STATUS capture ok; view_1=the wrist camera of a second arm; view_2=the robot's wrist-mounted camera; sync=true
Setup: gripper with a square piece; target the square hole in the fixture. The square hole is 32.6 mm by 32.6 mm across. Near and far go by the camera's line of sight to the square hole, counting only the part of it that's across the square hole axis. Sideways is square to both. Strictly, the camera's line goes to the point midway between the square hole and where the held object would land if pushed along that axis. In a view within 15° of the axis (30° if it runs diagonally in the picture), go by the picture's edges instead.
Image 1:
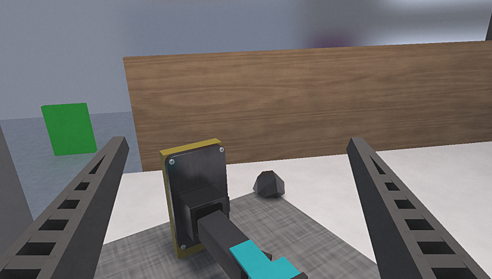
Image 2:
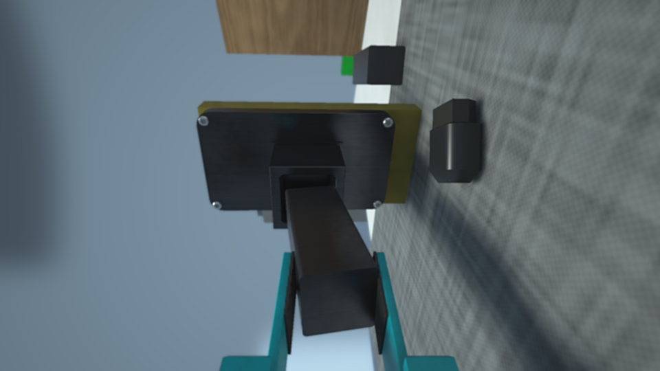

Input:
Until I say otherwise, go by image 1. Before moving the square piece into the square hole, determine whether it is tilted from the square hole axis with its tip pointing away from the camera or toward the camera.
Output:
toward
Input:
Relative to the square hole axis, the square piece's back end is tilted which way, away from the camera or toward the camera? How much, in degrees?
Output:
away, 8°
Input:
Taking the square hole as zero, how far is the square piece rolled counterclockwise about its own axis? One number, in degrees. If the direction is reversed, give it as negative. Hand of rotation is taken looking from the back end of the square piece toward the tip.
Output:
2
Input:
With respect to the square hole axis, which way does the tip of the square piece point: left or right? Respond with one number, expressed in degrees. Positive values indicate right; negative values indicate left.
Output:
-2
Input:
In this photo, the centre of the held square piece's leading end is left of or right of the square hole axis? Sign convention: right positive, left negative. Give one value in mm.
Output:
-4
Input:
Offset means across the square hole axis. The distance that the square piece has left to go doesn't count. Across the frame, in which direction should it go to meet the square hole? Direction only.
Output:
right
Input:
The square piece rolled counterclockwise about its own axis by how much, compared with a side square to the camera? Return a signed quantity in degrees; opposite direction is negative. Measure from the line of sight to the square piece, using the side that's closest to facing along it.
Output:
-27
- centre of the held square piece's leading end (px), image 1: (209, 224)
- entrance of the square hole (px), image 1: (209, 219)
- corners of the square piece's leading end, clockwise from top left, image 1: (197, 220), (220, 209), (221, 228), (199, 240)
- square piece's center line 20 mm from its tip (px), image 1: (219, 235)
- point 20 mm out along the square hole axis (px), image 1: (217, 228)
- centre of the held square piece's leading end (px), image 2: (311, 210)
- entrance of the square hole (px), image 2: (307, 199)
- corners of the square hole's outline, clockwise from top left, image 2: (279, 175), (336, 175), (333, 221), (281, 222)
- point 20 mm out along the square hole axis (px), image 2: (308, 218)
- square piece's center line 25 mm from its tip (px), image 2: (317, 231)
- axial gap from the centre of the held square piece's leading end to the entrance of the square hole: 6 mm
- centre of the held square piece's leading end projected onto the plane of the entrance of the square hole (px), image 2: (311, 204)
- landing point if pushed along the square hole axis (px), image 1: (207, 221)
